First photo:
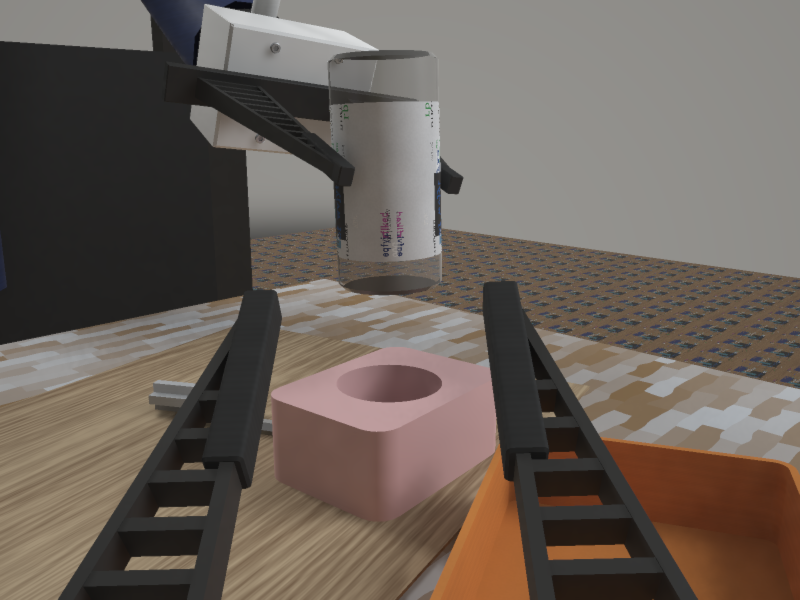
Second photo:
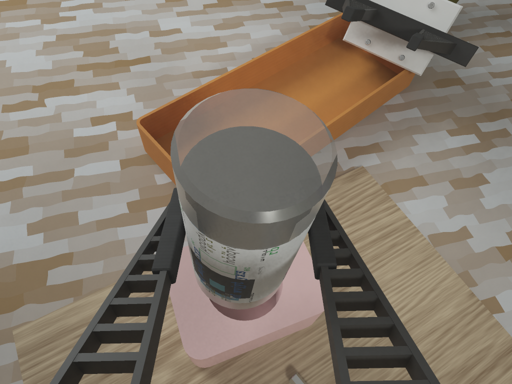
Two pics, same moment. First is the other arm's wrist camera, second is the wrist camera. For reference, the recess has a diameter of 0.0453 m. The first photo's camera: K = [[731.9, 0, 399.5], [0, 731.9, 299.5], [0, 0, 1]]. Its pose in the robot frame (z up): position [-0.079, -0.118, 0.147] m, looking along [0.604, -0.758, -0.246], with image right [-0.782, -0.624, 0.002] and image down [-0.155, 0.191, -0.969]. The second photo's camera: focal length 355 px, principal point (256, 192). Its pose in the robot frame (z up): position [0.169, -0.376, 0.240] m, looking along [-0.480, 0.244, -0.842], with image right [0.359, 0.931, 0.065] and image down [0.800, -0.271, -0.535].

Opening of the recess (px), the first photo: (389, 382)
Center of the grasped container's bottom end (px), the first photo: (390, 284)
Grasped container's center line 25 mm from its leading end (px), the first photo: (388, 225)
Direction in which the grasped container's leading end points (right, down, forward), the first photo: [0.03, 0.97, 0.23]
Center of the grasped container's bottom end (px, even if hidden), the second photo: (239, 263)
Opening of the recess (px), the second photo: (244, 280)
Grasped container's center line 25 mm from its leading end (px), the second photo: (242, 243)
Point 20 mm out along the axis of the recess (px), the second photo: (245, 268)
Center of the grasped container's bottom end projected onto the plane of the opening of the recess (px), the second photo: (237, 289)
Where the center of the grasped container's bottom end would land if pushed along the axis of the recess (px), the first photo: (390, 376)
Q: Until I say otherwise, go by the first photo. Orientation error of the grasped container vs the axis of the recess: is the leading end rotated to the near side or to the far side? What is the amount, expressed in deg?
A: Near side, 1°
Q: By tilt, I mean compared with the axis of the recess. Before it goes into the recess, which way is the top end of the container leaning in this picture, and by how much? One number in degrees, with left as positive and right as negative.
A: 2°
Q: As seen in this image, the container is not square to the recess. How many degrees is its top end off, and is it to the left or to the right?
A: 2 degrees, to the left
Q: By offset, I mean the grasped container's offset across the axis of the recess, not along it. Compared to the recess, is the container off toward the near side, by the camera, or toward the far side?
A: Toward the far side, 6.5 mm.
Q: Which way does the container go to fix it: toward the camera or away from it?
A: Toward the camera, 6.5 mm.
